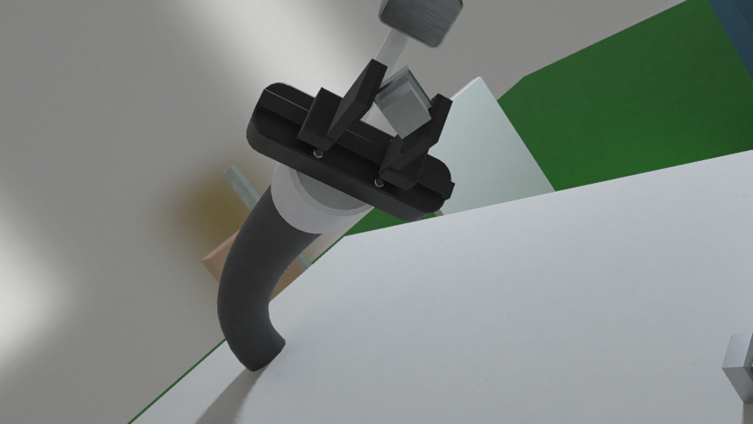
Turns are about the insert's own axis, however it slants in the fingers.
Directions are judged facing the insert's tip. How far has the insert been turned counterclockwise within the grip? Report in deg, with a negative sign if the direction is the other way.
-26.8

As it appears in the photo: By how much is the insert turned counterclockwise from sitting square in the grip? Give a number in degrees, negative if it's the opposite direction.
-26.8
